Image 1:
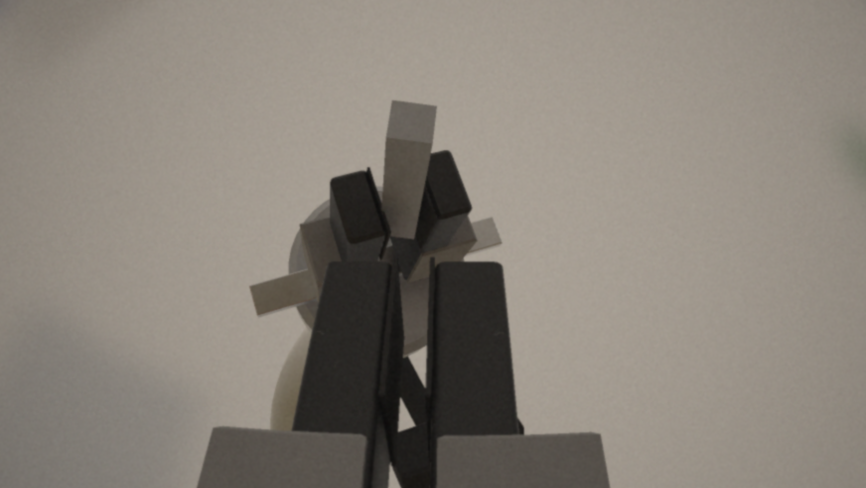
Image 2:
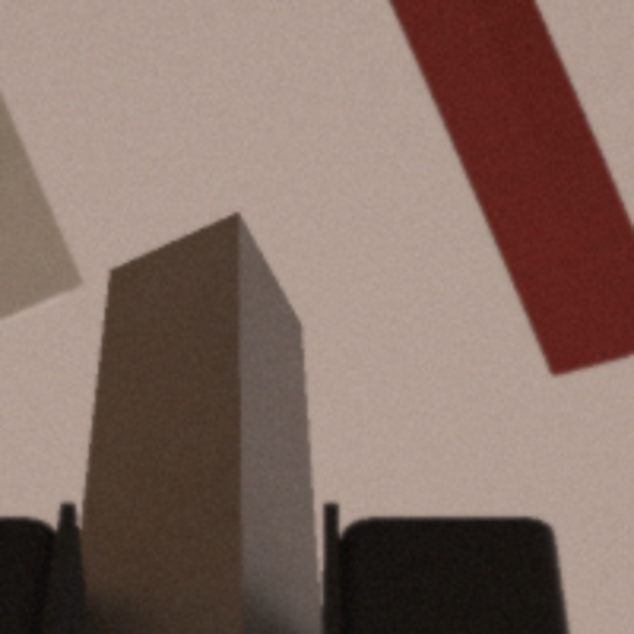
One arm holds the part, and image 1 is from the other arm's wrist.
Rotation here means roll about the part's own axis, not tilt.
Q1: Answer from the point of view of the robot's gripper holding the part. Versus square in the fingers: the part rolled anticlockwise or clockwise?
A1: Anticlockwise
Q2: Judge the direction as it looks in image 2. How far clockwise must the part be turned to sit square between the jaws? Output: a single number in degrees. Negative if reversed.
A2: +25
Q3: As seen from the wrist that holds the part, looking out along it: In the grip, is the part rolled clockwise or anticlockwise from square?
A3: Anticlockwise
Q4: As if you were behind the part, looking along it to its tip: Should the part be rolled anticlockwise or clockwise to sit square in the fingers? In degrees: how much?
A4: Clockwise, 25°
